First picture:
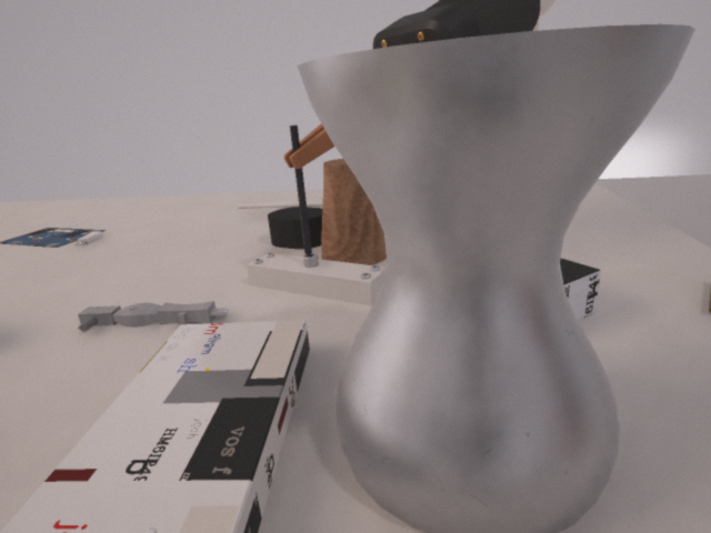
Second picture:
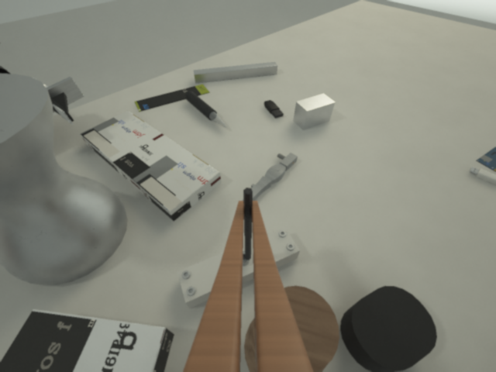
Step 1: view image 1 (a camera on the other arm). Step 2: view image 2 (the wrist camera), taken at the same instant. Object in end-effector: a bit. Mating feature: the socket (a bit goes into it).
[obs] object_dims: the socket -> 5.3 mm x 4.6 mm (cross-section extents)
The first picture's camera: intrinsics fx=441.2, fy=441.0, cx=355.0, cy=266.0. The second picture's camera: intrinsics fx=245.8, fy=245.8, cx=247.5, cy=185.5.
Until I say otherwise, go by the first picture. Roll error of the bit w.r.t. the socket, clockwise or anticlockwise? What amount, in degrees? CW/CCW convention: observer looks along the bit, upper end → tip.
Unclear from this view: probably between 39° clockwise and 2° clockwise. I'd look again from closer, or from another side.
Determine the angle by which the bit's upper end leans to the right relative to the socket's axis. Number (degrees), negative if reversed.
0
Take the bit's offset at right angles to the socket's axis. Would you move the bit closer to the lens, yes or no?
Yes
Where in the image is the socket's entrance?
(310, 255)
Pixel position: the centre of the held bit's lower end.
(308, 253)
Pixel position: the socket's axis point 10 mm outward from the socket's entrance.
(308, 240)
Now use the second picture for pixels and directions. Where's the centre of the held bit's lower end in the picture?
(248, 257)
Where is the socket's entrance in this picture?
(243, 256)
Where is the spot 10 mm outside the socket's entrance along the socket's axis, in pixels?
(242, 250)
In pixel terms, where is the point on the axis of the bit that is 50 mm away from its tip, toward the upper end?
(248, 220)
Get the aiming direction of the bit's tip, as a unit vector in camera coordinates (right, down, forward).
[0.00, 0.64, 0.77]
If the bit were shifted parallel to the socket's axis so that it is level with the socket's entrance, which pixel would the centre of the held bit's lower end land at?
(248, 257)
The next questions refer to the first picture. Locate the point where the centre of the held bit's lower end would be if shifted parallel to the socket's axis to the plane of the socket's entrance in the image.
(308, 253)
